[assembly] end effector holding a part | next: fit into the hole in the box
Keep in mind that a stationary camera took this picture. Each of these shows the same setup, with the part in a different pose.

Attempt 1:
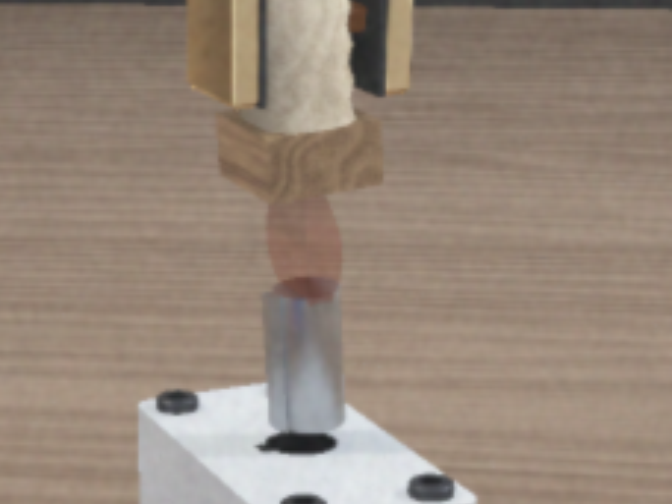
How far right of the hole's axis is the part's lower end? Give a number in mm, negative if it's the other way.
2

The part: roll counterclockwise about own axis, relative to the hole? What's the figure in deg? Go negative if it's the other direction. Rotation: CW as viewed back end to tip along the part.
0

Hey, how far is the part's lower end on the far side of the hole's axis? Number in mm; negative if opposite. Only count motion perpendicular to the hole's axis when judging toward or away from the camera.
0
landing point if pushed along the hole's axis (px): (312, 443)

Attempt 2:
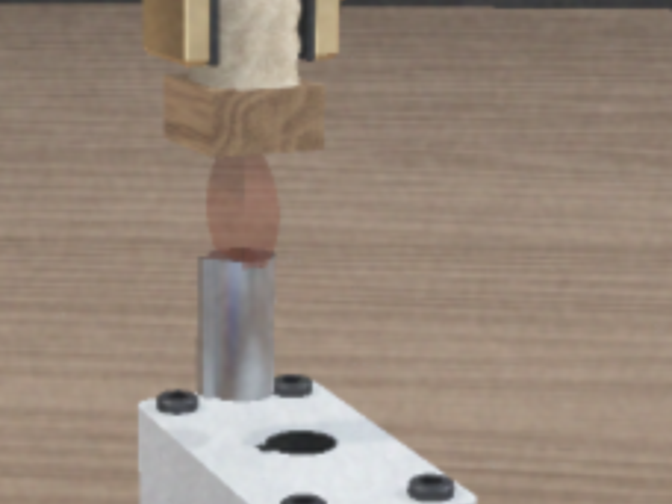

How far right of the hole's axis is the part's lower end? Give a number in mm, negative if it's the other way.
-9

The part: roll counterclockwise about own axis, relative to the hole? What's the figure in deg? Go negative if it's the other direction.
0

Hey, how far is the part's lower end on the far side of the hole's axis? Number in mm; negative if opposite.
1
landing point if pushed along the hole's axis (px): (240, 439)

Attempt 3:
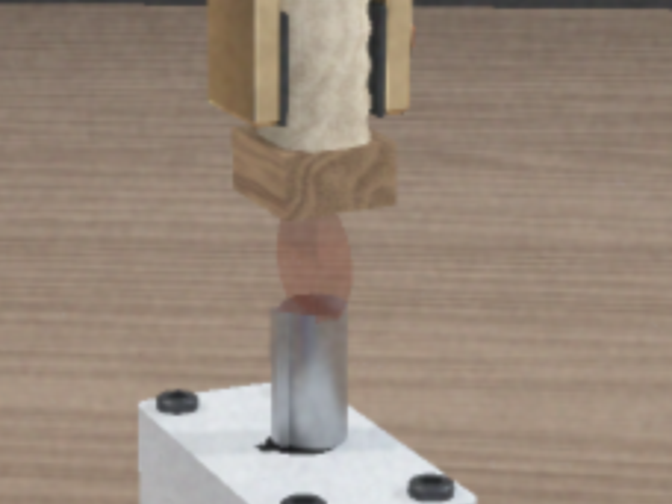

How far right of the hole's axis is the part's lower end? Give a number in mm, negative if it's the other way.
2

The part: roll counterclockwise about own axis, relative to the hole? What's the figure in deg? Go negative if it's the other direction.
0

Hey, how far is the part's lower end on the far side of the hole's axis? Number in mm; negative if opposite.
1
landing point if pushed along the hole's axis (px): (315, 440)

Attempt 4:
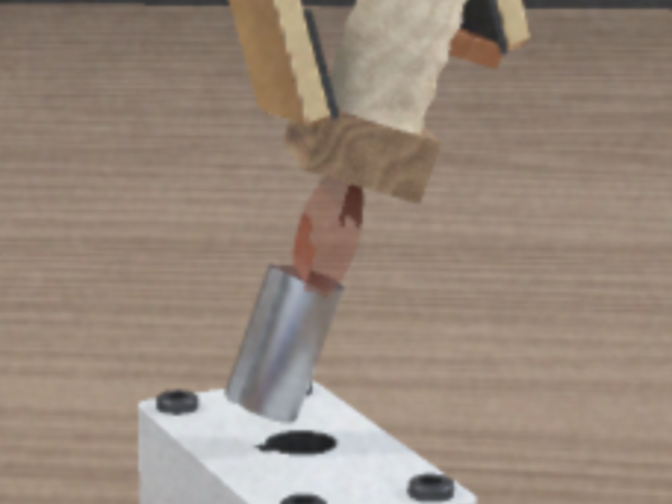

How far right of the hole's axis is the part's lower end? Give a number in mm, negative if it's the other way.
-5

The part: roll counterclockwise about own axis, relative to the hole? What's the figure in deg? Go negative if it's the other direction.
-14

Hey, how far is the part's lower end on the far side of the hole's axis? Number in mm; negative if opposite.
-2
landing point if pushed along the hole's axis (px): (265, 447)

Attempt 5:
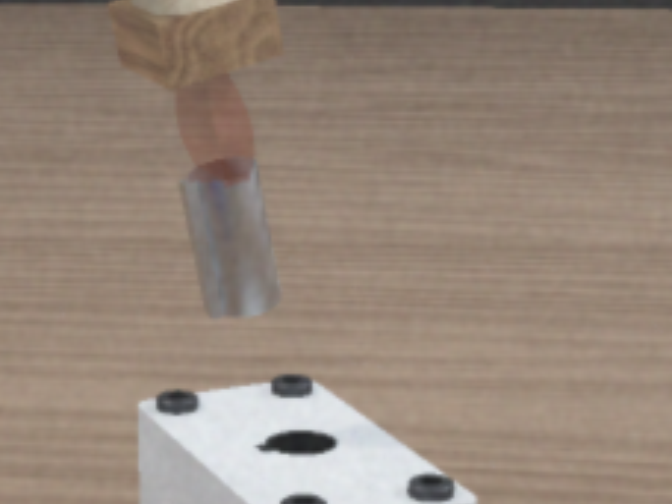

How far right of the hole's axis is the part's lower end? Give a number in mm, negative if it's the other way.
-8

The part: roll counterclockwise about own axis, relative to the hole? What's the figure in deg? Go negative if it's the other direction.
1

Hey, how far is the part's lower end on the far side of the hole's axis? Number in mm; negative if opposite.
0
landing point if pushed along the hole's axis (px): (249, 441)

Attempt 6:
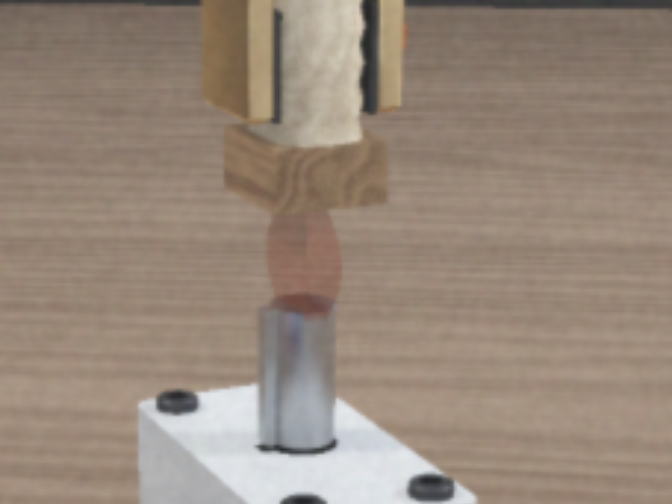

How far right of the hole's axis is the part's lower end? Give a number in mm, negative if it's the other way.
0

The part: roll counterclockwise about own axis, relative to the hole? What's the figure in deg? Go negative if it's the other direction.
0

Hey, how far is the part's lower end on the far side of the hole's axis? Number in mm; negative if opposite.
0
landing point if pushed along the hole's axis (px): (301, 442)

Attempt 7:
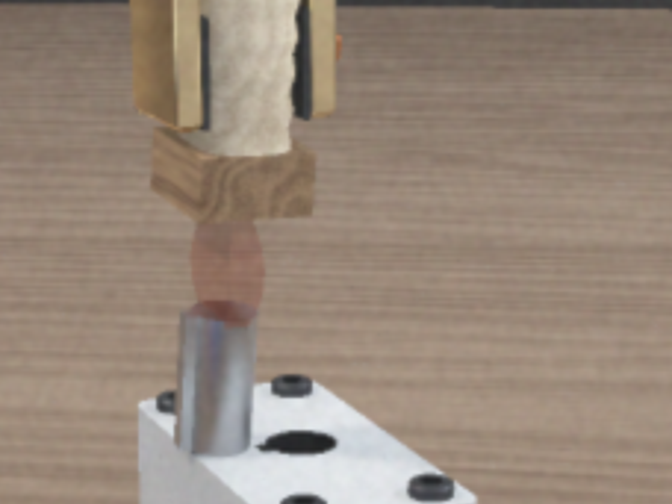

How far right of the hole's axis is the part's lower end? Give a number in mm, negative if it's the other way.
-13

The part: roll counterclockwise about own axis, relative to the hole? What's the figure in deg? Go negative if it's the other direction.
0

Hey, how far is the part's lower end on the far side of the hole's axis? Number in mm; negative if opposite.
-2
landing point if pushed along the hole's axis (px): (217, 447)
